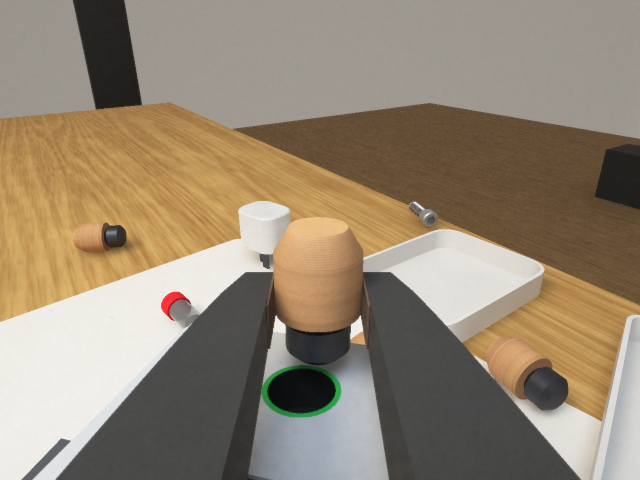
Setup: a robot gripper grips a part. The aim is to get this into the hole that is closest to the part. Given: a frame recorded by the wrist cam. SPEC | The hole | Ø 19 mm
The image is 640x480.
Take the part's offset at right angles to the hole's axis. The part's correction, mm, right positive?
-4.7 mm

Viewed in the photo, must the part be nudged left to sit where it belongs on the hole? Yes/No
Yes

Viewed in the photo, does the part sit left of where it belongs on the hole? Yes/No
No

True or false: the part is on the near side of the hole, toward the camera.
False
